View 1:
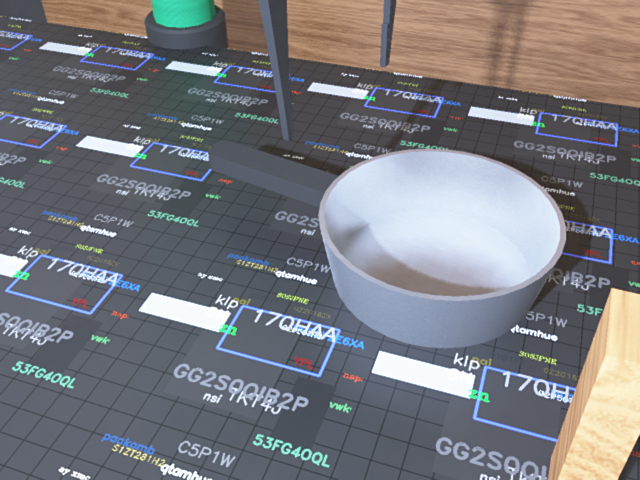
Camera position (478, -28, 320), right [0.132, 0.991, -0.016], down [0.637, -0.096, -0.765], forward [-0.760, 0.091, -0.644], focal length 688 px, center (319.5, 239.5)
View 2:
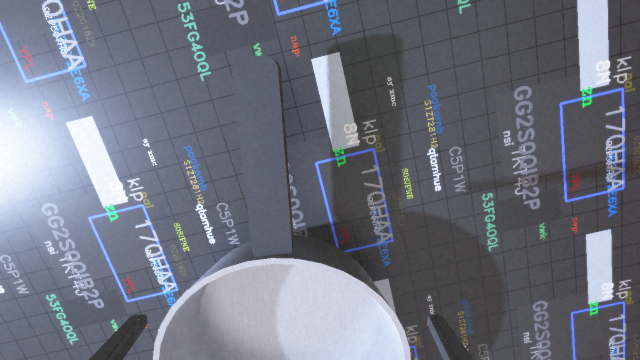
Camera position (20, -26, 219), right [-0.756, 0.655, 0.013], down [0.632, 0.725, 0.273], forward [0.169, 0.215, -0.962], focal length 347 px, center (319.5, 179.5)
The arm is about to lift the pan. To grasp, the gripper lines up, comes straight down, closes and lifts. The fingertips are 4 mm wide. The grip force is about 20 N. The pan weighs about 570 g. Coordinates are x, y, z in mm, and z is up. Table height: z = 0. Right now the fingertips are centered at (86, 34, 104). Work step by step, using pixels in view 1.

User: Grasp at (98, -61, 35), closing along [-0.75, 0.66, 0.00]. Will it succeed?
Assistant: Open fingertips: (148, 252) and (253, 171)
Their height above the table: 35 mm
Way in: a finger hits the pan at (254, 159).
Answer: No
